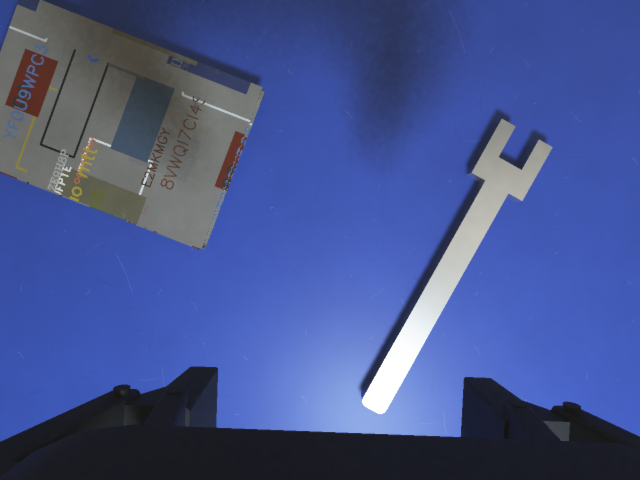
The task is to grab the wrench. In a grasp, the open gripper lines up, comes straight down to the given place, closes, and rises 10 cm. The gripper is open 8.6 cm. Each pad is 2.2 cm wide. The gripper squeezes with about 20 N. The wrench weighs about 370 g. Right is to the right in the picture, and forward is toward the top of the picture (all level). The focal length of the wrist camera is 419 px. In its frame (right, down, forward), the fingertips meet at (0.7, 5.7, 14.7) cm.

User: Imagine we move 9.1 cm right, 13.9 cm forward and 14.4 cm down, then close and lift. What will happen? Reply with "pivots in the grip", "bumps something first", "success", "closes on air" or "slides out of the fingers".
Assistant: pivots in the grip

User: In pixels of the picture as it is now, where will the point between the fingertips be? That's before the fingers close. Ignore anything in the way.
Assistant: (462, 113)

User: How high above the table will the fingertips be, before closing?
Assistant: 0.6 cm

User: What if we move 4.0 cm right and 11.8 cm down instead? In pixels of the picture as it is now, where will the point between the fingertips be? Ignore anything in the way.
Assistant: (393, 323)

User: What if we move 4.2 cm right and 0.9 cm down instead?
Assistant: (451, 392)

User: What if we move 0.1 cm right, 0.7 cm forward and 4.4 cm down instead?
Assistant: (336, 345)

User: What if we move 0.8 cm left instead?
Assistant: (317, 403)
